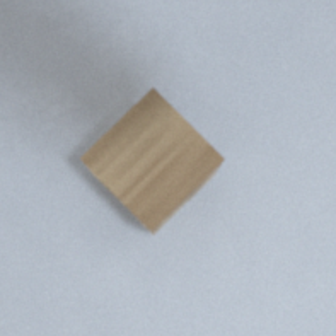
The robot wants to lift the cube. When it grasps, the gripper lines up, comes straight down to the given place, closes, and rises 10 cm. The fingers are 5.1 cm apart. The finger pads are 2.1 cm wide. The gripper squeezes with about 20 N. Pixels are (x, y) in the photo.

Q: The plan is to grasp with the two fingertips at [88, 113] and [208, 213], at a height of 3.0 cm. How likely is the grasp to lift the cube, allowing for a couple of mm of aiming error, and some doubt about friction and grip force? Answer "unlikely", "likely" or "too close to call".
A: likely
